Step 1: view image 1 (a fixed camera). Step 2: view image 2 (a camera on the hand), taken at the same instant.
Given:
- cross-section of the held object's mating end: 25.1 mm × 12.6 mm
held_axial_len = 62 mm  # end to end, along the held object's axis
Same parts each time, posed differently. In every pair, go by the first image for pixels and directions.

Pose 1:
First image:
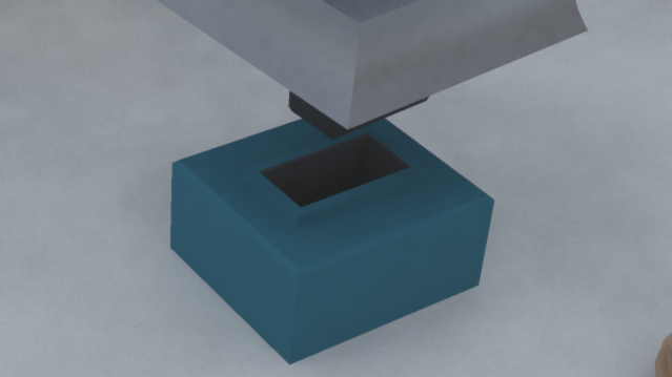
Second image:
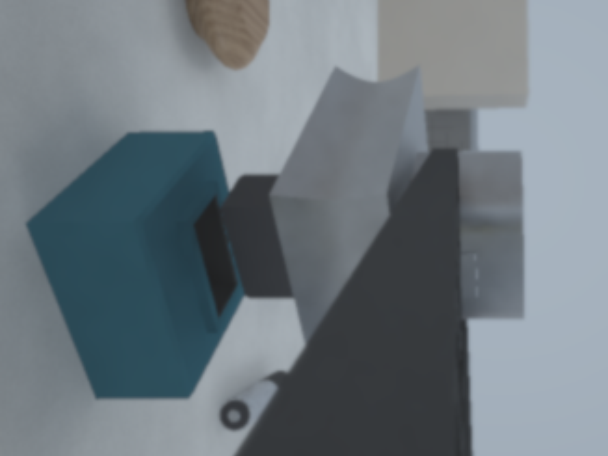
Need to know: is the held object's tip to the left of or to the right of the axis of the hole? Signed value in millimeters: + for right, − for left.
3.3
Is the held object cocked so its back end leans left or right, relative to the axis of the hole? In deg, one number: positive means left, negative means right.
0
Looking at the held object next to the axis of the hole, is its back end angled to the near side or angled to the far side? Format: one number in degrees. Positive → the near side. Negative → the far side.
0
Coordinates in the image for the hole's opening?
(335, 169)

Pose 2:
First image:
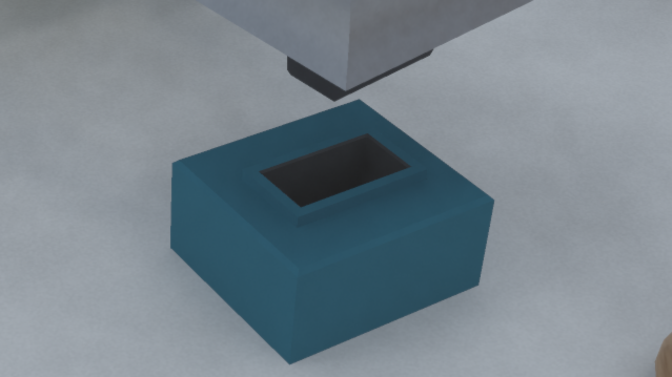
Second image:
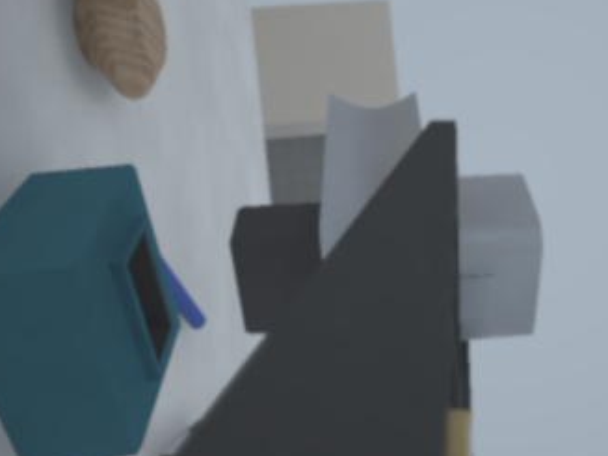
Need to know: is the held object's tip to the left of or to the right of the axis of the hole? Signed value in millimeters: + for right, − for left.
2.6
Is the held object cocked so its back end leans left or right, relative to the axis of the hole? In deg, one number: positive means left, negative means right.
3
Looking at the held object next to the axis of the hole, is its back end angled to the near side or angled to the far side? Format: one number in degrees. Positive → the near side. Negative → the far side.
2
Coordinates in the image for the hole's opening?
(335, 169)

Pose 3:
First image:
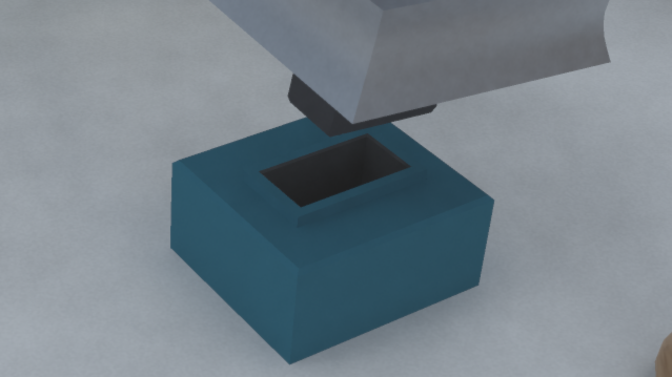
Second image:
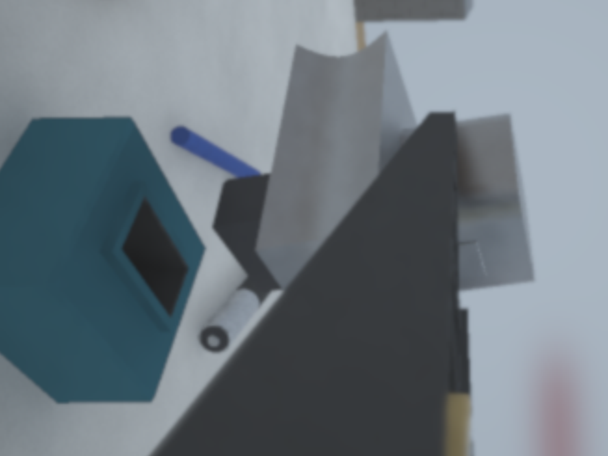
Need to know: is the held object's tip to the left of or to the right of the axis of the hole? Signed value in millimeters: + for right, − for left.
3.5
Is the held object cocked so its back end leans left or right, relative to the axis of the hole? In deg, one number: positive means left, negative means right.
-8
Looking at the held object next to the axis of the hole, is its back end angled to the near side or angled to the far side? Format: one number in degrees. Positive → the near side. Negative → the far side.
-1
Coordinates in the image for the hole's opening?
(335, 169)

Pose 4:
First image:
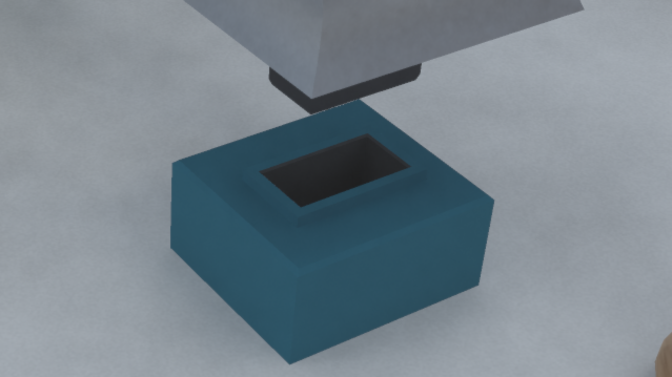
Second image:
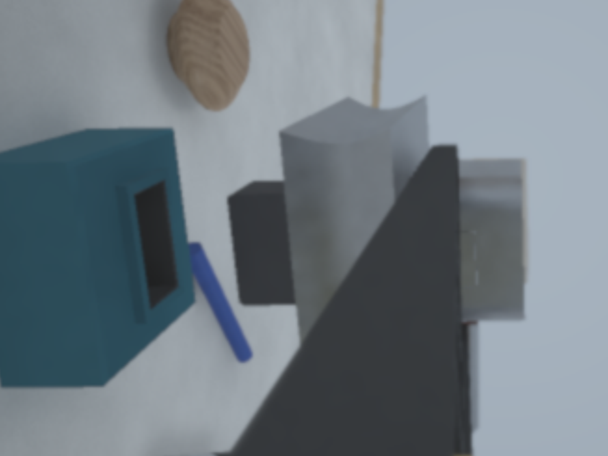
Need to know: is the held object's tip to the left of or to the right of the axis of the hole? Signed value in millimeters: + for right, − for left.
0.0
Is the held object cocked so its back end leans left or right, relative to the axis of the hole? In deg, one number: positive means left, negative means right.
0
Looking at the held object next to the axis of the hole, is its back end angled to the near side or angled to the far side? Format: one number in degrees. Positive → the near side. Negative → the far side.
0
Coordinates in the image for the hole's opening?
(335, 169)

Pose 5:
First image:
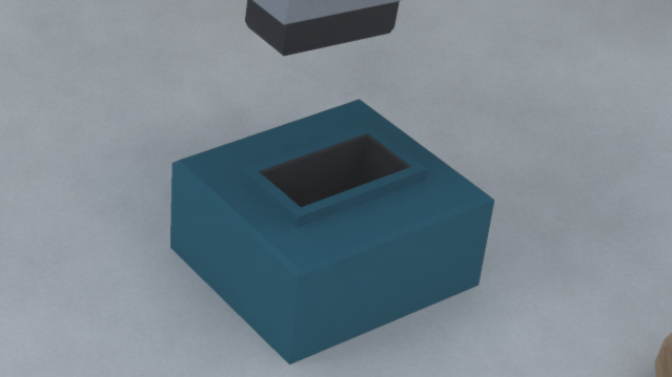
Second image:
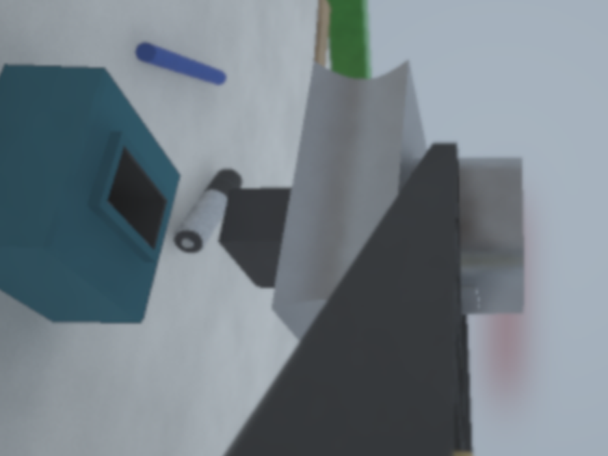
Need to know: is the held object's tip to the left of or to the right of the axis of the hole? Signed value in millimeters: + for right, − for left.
-5.5
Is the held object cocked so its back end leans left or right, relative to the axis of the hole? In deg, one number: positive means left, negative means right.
-3
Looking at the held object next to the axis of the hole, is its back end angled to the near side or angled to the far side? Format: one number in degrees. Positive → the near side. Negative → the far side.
-2
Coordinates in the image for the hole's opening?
(335, 169)

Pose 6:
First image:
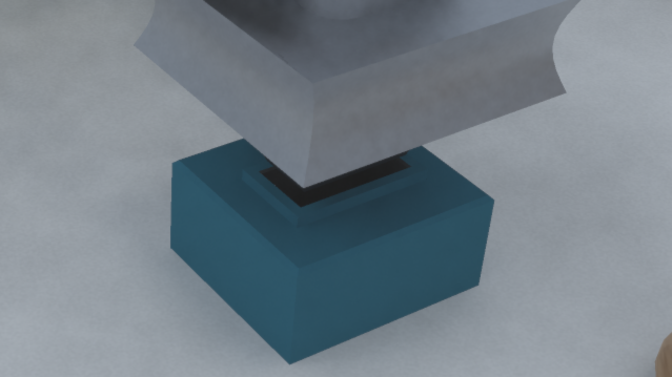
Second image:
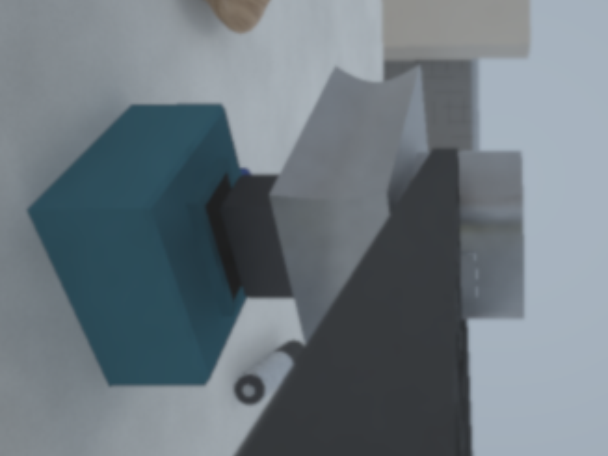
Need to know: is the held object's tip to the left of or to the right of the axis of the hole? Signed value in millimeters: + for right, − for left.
0.0
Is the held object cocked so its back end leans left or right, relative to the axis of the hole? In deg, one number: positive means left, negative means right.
0
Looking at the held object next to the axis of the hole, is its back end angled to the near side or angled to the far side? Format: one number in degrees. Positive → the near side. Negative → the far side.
0
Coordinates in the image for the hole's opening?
(335, 169)
